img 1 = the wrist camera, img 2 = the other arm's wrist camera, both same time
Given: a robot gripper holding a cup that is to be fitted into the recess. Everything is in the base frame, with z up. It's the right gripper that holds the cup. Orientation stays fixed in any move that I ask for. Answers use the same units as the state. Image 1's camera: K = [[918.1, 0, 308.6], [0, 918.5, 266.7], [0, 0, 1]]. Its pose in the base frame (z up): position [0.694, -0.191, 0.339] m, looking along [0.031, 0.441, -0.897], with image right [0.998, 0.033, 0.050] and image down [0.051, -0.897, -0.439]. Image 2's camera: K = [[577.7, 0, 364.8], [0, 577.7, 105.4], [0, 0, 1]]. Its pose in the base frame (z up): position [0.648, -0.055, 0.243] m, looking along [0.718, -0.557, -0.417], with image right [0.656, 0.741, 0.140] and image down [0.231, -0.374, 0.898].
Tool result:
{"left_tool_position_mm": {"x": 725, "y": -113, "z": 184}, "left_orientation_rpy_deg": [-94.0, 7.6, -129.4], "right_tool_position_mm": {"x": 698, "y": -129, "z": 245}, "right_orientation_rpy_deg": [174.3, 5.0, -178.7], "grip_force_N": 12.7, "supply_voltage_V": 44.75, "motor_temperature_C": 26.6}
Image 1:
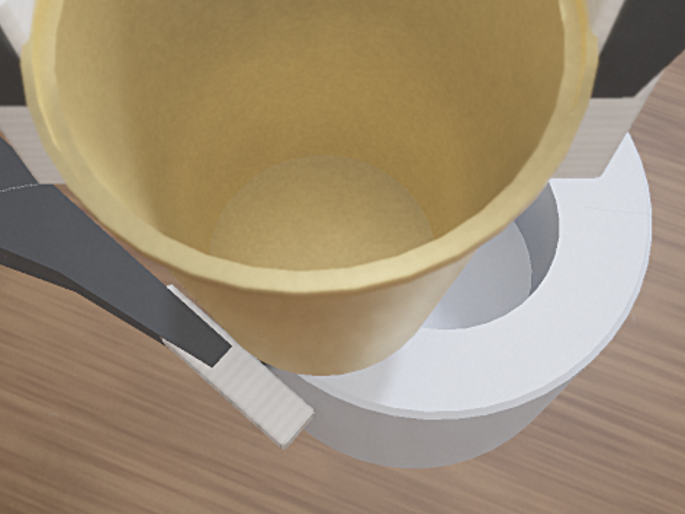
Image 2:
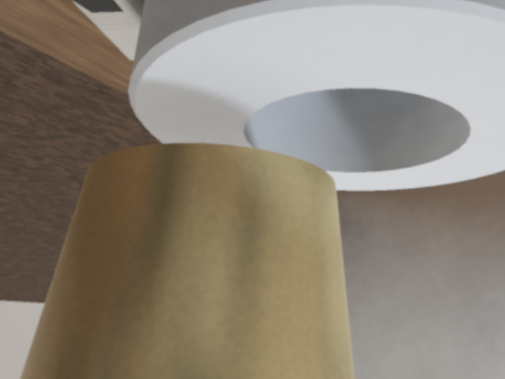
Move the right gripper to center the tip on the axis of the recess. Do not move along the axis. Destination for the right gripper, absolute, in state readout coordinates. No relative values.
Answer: {"x": 718, "y": -117, "z": 248}
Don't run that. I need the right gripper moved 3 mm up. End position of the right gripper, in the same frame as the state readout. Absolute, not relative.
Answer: {"x": 698, "y": -129, "z": 248}
